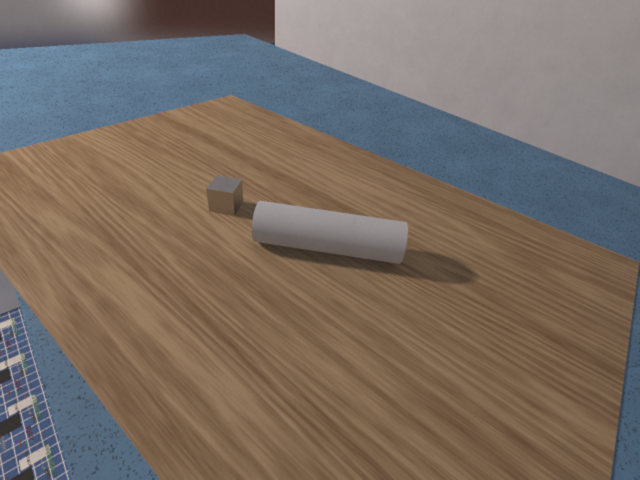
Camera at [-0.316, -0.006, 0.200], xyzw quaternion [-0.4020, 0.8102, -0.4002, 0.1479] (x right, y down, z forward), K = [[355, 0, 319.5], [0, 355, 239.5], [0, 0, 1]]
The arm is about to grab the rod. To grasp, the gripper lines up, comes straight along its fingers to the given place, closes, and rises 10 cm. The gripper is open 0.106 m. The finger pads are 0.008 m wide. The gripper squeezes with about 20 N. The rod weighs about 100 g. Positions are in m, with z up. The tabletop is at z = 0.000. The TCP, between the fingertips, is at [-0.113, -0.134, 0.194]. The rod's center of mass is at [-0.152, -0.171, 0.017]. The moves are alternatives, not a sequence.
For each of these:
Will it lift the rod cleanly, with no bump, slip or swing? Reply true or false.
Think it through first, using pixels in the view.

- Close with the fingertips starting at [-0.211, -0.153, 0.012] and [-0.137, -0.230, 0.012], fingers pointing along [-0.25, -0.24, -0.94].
Open fingertips: [363, 289] and [365, 207]
Their height above the table: 0.012 m
Way in: clear.
The fingers overlap it by 0.026 m from their tips.
Width at the pads: 0.034 m
Once gripped, the pads press on it head-on.
Weight: about 100 g
Center of mass: [329, 231]
The pads can hold that.
Answer: true

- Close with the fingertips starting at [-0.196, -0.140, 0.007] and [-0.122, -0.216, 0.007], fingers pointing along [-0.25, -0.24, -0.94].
Open fingertips: [334, 289] and [343, 208]
Their height above the table: 0.007 m
Way in: clear.
The fingers overlap it by 0.031 m from their tips.
Width at the pads: 0.034 m
Once gripped, the pads press on it head-on.
Weight: about 100 g
Center of mass: [329, 231]
The pads can hold that.
Answer: true

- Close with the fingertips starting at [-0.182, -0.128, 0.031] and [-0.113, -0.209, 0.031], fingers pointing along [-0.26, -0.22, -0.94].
Open fingertips: [312, 259] and [334, 184]
Their height above the table: 0.031 m
Way in: clear.
The fingers overlap it by 0.005 m from their tips.
They meet a corner or a slope.
That's too steep for friction to hold.
Answer: false

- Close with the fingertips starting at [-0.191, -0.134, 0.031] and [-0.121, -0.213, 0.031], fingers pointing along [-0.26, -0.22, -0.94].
Open fingertips: [326, 264] and [344, 186]
Their height above the table: 0.031 m
Way in: clear.
The fingers overlap it by 0.005 m from their tips.
They meet a corner or a slope.
That's too steep for friction to hold.
Answer: false

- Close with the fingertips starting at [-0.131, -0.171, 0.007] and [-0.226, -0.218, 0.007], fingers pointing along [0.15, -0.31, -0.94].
Open fingertips: [312, 229] and [432, 270]
Their height above the table: 0.007 m
Way in: a finger hits the rod at [306, 211].
Answer: false

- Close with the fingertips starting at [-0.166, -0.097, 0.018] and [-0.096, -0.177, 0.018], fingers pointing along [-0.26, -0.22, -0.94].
Open fingertips: [261, 278] and [294, 197]
Their height above the table: 0.018 m
Way in: clear.
The fingers overlap it by 0.019 m from their tips.
Width at the pads: 0.034 m
Once gripped, the pads press on it about 10° from head-on.
Weight: about 100 g
Center of mass: [329, 231]
The pads can hold that.
Answer: true
